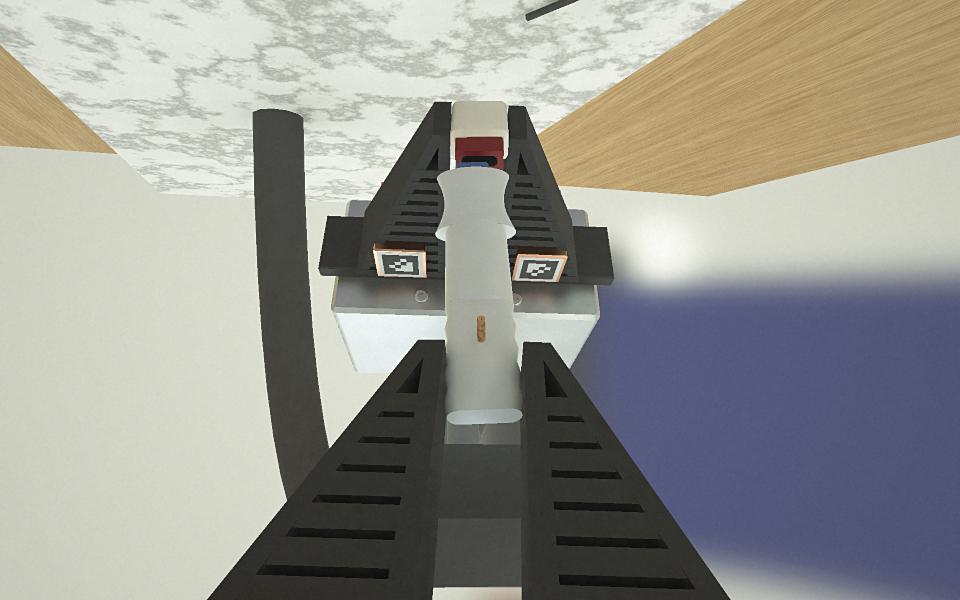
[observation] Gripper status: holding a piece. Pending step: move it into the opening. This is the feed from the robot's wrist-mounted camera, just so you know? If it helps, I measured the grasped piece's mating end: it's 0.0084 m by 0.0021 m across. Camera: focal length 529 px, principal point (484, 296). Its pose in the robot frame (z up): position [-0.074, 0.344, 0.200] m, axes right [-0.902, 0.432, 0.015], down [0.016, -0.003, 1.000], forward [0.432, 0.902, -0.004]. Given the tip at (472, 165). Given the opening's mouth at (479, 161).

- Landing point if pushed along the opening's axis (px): (472, 161)
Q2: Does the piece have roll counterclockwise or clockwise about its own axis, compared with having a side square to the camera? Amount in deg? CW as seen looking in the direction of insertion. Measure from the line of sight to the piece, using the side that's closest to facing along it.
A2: Clockwise, 1°
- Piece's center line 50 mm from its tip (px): (479, 313)
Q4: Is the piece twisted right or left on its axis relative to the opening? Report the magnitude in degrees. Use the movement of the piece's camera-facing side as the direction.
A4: 0°
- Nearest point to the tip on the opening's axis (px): (479, 165)
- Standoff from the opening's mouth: 1.7 mm
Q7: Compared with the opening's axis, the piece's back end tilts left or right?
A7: Right
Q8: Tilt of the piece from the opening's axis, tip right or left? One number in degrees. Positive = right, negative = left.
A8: -2
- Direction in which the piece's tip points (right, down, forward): [-0.04, -0.74, 0.67]
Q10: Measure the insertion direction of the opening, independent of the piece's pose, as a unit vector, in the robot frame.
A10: [0.28, 0.60, -0.75]
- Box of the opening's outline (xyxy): [461, 155, 497, 166]
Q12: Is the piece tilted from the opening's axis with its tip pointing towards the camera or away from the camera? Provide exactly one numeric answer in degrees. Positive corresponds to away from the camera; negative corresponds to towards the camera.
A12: 0
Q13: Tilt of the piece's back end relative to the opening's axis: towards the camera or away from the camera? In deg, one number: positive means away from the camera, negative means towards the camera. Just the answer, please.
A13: 0
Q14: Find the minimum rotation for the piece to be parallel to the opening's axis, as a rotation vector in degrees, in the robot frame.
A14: [1, 2, 1]
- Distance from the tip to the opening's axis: 1.8 mm
